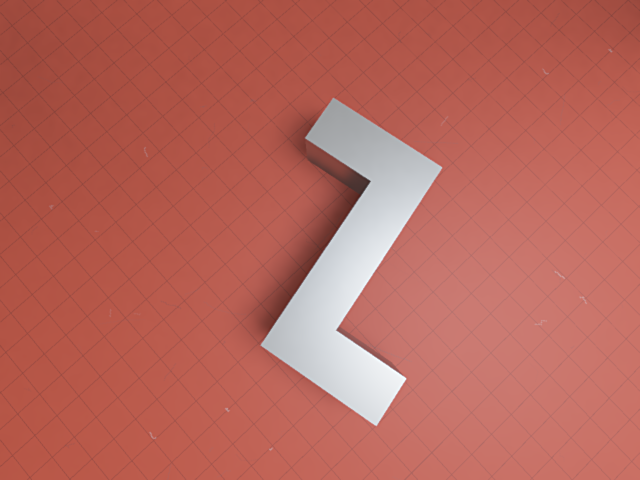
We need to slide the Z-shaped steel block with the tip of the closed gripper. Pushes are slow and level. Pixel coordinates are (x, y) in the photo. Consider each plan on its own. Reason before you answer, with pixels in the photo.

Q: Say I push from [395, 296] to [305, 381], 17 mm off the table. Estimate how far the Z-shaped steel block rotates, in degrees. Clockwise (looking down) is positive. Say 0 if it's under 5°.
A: Center of mass: [350, 256]
Looking along the push, its line passes 30 mm left of the center of mass.
Pushing on the left turns it clockwise.
Answer: 19

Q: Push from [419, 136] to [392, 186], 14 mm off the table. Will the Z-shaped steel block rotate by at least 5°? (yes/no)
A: Center of mass: [350, 256]
Looking along the push, its line passes 2 mm left of the center of mass.
That leaves almost no lever to turn it.
Answer: no

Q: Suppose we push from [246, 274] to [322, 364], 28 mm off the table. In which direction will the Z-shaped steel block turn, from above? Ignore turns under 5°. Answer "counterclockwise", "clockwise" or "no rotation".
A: Center of mass: [350, 256]
Looking along the push, its line passes 44 mm right of the center of mass.
Pushing on the right turns it counterclockwise.
Answer: counterclockwise

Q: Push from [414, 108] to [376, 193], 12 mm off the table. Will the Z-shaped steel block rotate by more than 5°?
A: Center of mass: [350, 256]
The line of the push goes through the center of mass.
That leaves almost no lever to turn it.
Answer: No.

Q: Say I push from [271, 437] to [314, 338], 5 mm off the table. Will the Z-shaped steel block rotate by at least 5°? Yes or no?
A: Center of mass: [350, 256]
The line of the push goes through the center of mass.
That leaves almost no lever to turn it.
Answer: No

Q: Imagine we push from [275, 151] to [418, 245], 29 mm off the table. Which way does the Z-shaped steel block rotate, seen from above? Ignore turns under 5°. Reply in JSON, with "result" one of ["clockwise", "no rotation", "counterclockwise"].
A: Center of mass: [350, 256]
Looking along the push, its line passes 21 mm left of the center of mass.
Pushing on the left turns it clockwise.
Answer: {"result": "clockwise"}

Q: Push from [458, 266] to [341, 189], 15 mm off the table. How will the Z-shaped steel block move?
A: Center of mass: [350, 256]
Looking along the push, its line passes 27 mm right of the center of mass.
Pushing on the right turns it counterclockwise.
Answer: It slides, and turns counterclockwise by about 35° (seen from above).

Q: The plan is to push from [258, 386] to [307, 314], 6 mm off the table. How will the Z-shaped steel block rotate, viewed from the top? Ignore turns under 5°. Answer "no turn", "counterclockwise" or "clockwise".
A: Center of mass: [350, 256]
Looking along the push, its line passes 2 mm left of the center of mass.
That leaves almost no lever to turn it.
Answer: no turn
